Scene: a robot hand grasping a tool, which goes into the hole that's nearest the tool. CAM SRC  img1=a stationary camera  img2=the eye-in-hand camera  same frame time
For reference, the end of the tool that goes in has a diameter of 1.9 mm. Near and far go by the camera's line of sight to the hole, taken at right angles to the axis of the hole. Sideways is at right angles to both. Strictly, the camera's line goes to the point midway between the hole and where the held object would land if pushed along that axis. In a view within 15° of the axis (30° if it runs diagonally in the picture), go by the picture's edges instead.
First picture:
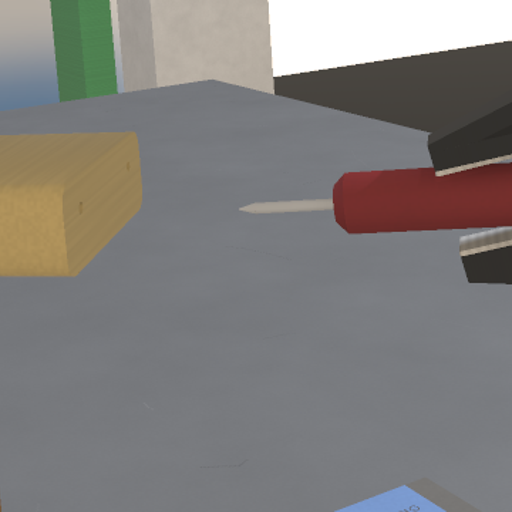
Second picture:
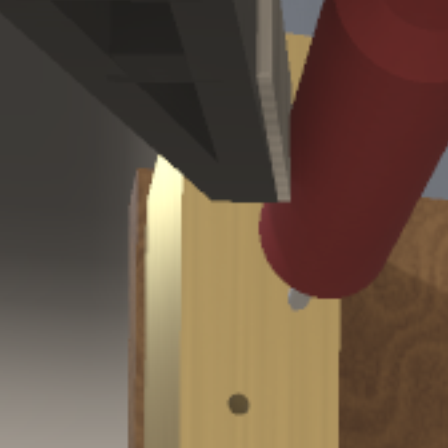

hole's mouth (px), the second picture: [238, 404]
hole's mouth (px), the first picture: [80, 208]
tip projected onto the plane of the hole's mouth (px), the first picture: [82, 210]

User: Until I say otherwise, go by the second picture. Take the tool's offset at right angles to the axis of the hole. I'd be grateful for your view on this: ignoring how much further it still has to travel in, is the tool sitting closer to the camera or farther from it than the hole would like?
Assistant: farther

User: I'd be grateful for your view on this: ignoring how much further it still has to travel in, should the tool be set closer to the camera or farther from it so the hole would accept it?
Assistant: closer

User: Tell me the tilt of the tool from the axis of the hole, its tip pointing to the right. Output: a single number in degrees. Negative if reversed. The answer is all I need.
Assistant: 2

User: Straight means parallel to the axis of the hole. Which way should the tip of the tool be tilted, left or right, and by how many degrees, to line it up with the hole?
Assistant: Left, 2 degrees
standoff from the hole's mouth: 29 mm
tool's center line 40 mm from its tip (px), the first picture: [472, 196]

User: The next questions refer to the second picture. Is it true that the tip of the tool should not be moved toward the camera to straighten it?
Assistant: No

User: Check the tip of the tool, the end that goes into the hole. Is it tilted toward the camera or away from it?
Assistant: Away from it
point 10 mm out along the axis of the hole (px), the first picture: [133, 207]
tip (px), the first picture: [239, 209]
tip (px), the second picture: [293, 309]
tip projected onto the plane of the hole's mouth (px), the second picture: [245, 397]
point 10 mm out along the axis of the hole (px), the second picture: [253, 377]
